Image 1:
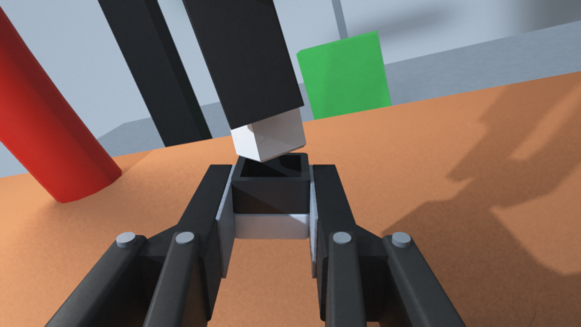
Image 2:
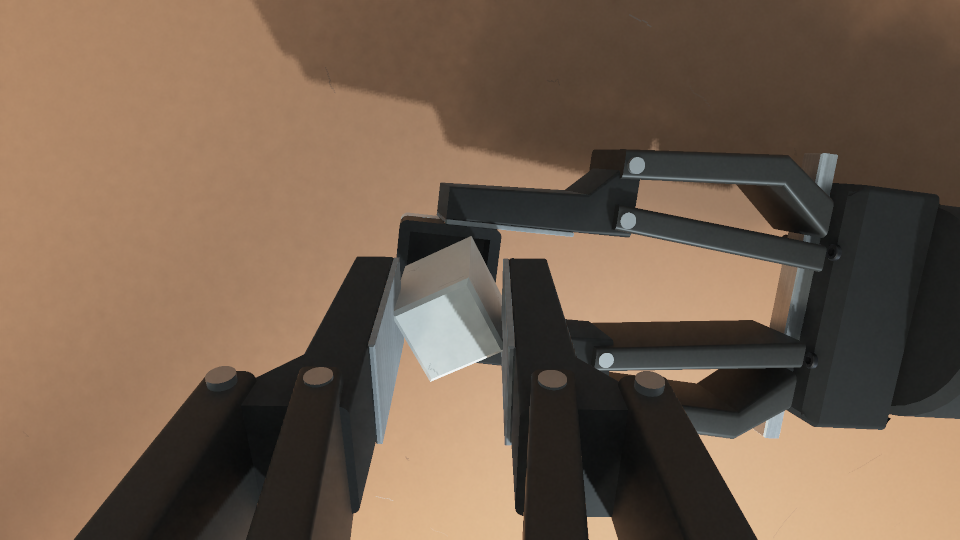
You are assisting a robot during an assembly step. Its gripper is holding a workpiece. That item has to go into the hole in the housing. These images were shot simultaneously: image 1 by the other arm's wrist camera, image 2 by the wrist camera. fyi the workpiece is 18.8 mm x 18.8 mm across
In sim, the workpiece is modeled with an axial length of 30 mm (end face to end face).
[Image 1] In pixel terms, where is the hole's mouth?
x=272, y=165

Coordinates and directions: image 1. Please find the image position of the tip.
x=271, y=151

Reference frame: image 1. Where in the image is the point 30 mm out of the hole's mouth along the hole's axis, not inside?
x=270, y=83

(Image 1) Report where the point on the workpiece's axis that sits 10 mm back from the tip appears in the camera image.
x=265, y=124

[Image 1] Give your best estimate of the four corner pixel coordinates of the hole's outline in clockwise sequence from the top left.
x=246, y=155, x=300, y=155, x=302, y=177, x=239, y=177

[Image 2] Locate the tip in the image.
x=454, y=280

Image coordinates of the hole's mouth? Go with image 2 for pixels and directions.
x=446, y=275

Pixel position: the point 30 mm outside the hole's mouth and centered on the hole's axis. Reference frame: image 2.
x=453, y=300

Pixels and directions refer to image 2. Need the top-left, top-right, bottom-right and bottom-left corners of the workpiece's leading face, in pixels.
x=410, y=266, x=469, y=239, x=498, y=294, x=440, y=320

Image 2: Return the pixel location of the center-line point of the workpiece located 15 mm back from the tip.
x=451, y=304

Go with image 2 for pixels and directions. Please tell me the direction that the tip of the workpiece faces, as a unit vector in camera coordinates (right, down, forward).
[0.01, -0.36, 0.93]

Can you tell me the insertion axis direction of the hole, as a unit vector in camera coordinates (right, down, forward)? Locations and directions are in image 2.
[-0.11, -0.17, 0.98]

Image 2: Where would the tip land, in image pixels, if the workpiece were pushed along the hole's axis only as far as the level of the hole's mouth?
x=453, y=276

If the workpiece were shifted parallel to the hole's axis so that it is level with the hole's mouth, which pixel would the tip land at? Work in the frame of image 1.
x=271, y=167

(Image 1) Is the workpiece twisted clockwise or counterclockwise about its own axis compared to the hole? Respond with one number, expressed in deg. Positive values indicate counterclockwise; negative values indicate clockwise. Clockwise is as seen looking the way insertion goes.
33

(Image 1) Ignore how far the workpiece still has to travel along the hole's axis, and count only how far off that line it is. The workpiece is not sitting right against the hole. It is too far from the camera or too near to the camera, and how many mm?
Too near to the camera, by 2 mm.

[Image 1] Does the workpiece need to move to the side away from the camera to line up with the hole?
Yes

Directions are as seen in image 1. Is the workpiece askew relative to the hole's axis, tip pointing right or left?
right

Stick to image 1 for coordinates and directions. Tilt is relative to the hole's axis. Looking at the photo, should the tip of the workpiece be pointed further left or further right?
It should be pointed further left.

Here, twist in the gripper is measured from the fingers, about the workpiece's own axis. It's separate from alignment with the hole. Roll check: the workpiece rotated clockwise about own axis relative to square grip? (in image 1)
no

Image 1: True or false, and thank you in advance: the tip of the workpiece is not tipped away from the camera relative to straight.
True
